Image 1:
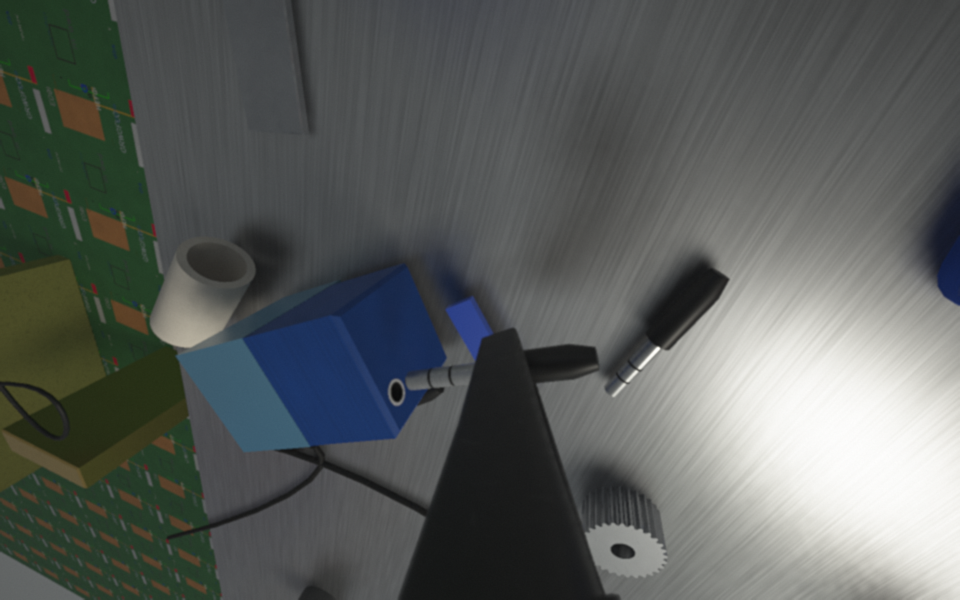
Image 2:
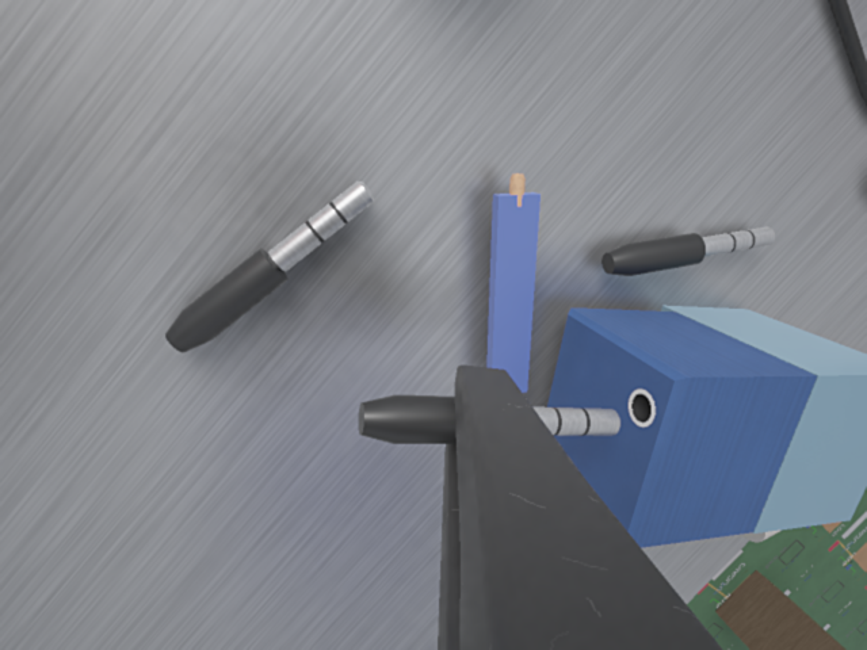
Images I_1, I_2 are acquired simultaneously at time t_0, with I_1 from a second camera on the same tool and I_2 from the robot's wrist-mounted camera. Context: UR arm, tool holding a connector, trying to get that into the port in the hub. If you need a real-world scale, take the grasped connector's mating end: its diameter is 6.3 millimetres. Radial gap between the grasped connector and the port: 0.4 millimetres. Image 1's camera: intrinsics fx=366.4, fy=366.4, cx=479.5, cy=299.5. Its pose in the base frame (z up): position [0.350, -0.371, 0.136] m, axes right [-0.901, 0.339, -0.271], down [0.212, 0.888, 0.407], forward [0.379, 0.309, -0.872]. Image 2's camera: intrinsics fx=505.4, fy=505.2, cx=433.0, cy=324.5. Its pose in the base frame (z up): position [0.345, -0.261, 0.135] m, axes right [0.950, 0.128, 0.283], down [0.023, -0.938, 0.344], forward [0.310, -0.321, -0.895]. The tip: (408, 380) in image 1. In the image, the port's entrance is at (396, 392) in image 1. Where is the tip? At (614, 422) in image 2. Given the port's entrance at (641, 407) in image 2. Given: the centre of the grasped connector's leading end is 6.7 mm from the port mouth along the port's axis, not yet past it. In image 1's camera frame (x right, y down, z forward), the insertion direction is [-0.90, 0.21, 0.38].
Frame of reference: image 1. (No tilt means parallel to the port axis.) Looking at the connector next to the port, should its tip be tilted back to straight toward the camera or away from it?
Its tip should be tilted back away from the camera.

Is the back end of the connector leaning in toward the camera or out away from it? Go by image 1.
away

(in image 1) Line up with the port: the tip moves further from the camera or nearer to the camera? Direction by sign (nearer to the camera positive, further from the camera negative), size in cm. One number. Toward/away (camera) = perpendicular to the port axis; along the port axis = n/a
-0.2

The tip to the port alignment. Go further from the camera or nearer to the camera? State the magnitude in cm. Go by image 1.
further, 0.2 cm

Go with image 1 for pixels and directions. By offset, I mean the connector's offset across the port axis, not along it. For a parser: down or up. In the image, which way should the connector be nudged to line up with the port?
down

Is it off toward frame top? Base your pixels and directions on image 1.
Yes

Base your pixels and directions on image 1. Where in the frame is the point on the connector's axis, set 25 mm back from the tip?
(476, 372)

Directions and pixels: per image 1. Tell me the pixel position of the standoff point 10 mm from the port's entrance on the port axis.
(421, 388)

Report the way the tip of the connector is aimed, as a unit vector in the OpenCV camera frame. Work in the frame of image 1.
[-0.92, 0.18, 0.35]

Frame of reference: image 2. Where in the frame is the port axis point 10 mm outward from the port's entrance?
(606, 409)

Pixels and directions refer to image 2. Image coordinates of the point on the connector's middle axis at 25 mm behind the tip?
(521, 420)

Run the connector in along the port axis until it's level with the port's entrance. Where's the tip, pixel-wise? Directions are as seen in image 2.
(637, 421)

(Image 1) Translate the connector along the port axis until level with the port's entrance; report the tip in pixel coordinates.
(392, 383)
